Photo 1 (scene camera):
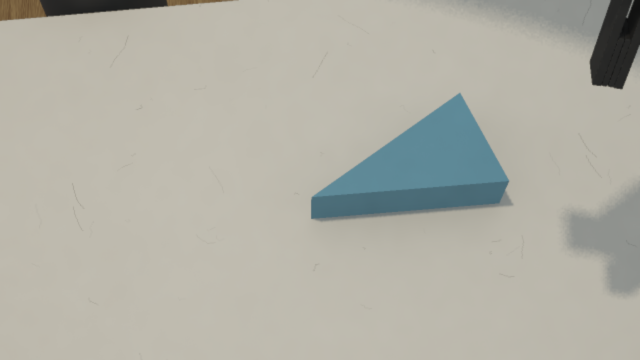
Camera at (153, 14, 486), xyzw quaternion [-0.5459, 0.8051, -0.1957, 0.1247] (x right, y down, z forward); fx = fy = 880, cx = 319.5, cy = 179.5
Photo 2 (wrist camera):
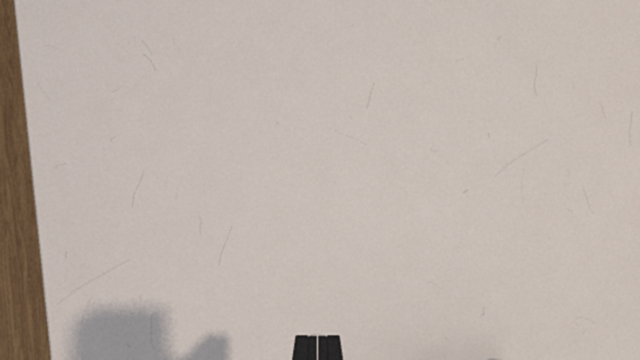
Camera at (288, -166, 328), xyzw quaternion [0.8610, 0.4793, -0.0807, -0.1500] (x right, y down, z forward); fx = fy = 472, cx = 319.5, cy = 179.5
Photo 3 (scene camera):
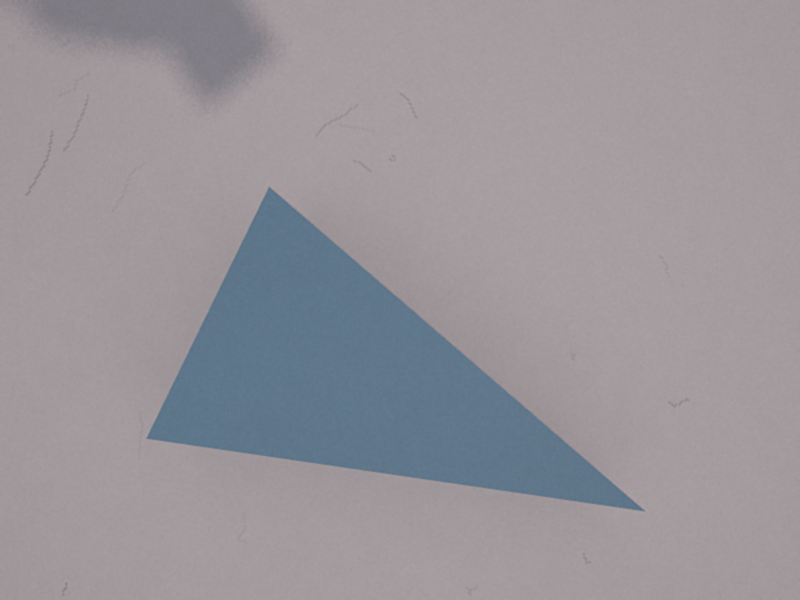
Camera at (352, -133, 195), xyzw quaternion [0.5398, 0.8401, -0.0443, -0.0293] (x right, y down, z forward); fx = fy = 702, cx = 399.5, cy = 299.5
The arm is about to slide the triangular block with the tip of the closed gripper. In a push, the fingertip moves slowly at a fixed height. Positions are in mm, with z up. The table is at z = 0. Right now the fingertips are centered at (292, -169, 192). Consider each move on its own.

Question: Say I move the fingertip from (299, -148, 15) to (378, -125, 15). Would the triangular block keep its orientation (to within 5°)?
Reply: No

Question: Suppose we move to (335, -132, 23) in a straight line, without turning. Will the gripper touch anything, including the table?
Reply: Yes

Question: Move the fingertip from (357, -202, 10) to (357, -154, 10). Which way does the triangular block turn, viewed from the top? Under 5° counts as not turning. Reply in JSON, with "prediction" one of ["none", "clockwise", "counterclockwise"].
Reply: {"prediction": "none"}
